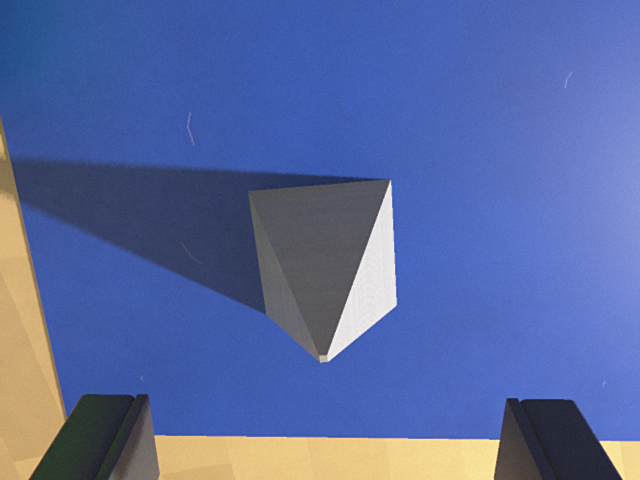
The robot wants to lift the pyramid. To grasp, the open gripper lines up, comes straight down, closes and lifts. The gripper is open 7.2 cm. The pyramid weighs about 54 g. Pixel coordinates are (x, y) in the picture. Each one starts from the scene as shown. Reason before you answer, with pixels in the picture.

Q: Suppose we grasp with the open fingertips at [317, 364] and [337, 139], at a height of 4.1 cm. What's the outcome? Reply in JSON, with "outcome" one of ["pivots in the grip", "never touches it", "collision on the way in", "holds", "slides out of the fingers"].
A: Way in: clear.
The fingers overlap it by 2.7 cm from their tips.
Width at the pads: 2.1 cm
Once gripped, the pads press on it about 20° from head-on.
Weight: about 54 g
Center of mass: [325, 271], 0.0 cm horizontally from the middle of where it's gripped
The pads can hold that.
Answer: {"outcome": "holds"}

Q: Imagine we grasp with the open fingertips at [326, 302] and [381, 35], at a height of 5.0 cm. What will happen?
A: Way in: a finger hits the pyramid at [327, 354].
Answer: A finger hits the pyramid on the way in.
